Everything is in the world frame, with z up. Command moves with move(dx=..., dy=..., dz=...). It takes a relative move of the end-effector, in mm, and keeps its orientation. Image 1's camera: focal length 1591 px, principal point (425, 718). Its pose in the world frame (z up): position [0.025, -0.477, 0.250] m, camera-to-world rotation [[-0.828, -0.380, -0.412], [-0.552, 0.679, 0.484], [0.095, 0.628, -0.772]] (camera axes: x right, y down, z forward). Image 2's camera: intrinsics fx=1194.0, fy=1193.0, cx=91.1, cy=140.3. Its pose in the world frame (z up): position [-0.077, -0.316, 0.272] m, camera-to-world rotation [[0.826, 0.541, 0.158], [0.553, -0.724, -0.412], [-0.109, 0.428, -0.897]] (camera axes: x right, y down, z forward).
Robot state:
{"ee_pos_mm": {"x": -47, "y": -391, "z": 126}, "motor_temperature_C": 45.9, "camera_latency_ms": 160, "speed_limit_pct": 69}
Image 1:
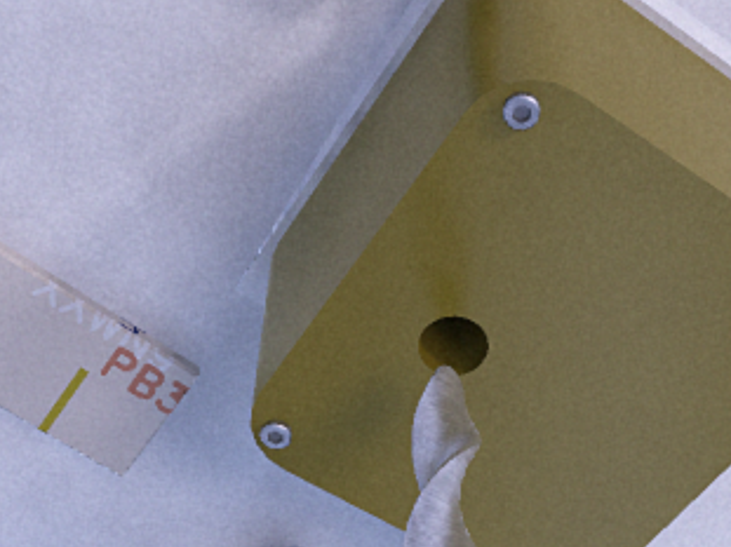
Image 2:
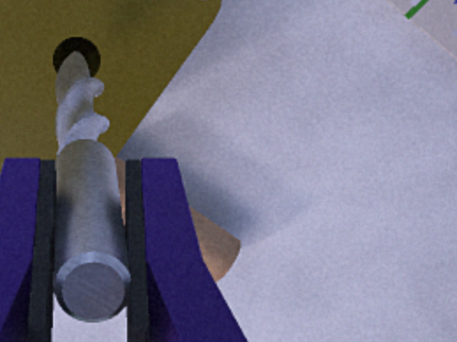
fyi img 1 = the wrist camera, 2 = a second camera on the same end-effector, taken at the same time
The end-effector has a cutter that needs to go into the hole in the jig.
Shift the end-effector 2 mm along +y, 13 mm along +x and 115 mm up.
move(dx=13, dy=2, dz=115)

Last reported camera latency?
160 ms
